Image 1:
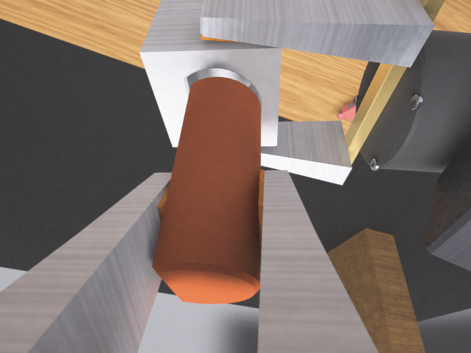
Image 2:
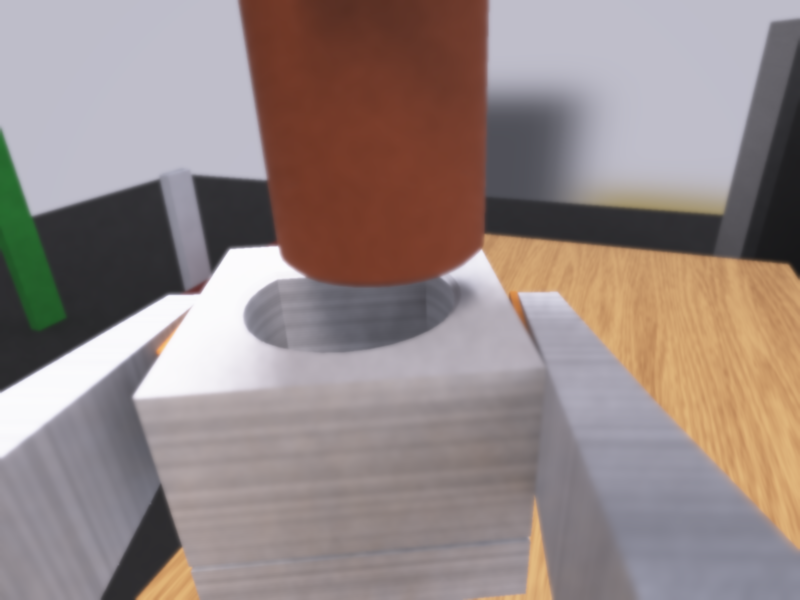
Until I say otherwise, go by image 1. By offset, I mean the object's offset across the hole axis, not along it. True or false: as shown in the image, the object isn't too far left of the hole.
True

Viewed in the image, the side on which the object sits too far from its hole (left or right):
Right

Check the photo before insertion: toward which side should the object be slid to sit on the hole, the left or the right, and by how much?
The left, 1.3 mm

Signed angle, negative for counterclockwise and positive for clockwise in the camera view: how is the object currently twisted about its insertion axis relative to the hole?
-2°

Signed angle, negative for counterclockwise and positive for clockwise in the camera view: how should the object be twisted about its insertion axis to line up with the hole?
2°

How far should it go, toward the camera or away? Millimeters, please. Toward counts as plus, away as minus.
-6.1 mm

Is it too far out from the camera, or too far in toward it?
Too far in toward the camera, 6.1 mm.

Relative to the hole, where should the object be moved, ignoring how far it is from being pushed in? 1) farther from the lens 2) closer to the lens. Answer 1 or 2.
1
